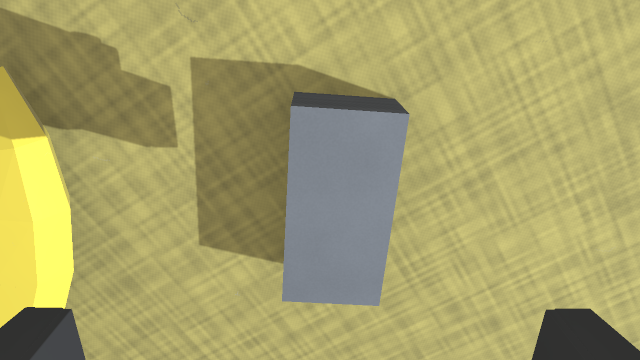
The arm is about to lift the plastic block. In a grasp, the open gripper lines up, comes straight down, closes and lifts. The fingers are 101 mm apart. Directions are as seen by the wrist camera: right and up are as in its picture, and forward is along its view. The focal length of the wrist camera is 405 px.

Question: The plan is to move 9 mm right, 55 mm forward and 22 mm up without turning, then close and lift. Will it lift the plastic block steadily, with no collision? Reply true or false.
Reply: true

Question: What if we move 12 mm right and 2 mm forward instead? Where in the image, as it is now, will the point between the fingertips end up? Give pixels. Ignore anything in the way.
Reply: (362, 340)

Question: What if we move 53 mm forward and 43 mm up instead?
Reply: (314, 161)
